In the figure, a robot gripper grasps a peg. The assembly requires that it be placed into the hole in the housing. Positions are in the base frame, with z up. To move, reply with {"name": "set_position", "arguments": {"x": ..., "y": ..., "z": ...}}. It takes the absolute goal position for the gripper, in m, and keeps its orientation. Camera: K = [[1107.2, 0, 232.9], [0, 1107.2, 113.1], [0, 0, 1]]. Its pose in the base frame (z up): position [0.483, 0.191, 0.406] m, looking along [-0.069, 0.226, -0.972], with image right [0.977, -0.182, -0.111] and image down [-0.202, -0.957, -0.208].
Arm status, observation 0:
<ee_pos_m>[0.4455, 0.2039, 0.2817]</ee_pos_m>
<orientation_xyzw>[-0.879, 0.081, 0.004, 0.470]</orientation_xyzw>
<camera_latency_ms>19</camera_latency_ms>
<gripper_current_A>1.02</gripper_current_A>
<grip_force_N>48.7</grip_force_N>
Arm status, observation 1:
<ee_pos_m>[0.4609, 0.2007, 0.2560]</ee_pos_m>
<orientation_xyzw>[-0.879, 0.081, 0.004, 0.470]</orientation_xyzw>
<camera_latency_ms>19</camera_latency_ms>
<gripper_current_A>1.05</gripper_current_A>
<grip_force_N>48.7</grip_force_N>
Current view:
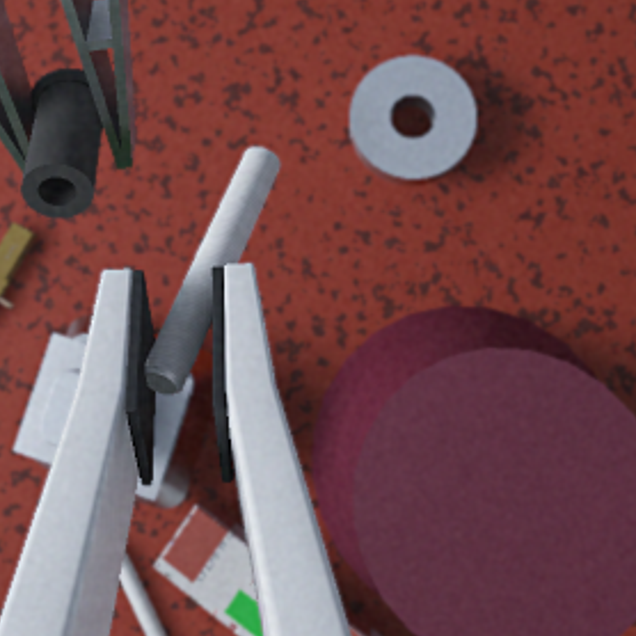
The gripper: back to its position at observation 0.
{"name": "set_position", "arguments": {"x": 0.4455, "y": 0.2039, "z": 0.2817}}
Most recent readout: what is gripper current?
1.05 A
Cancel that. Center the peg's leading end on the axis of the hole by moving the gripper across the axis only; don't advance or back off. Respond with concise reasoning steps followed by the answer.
Now at [0.4609, 0.2007, 0.2560]
Move by [-0.0329, 0.0008, -0.0019]
x: 0.4609 - 0.0329 = 0.4280
y: 0.2007 + 0.0008 = 0.2015
z: 0.2560 - 0.0019 = 0.2541
=> {"name": "set_position", "arguments": {"x": 0.4280, "y": 0.2015, "z": 0.2541}}
